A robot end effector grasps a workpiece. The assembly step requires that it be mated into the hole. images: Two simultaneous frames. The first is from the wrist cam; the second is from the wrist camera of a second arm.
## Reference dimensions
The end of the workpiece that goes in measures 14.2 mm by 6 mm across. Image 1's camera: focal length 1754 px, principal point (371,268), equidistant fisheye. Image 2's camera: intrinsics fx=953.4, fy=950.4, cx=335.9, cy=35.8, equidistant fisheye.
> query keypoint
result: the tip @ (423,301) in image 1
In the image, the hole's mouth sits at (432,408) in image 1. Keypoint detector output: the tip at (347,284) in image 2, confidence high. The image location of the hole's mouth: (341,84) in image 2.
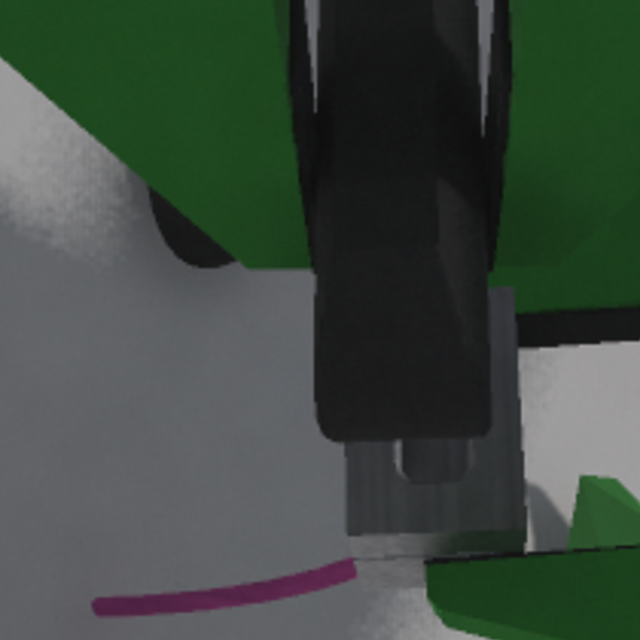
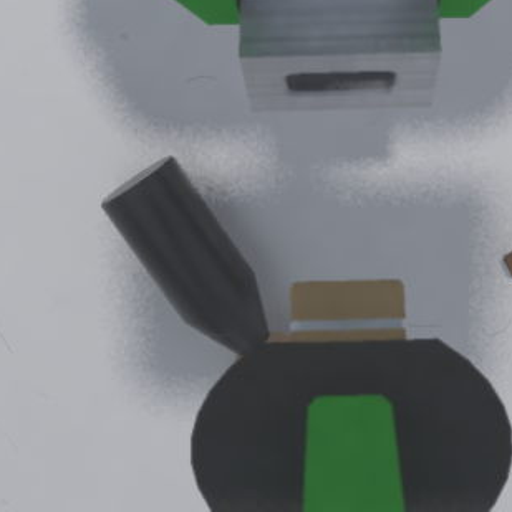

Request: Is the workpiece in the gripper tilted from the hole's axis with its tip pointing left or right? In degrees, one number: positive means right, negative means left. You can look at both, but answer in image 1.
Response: 2.5
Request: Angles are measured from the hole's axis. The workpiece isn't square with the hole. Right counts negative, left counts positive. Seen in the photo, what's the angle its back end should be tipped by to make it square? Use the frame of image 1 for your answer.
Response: -2.5°
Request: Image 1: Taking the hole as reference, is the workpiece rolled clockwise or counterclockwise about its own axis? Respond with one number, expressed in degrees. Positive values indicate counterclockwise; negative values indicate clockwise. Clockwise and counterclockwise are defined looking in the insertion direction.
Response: -1.2
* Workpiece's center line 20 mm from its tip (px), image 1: (403,200)
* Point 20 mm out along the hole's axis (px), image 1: (426,335)
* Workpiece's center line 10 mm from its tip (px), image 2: (349,362)
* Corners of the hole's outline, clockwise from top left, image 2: (284,75), (396,72), (394,92), (287,95)
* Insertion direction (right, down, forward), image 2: [-0.02, -0.89, 0.46]
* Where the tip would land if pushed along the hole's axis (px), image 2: (341,84)
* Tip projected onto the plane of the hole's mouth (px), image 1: (432,408)
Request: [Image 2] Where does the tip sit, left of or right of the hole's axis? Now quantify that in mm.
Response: 0 mm
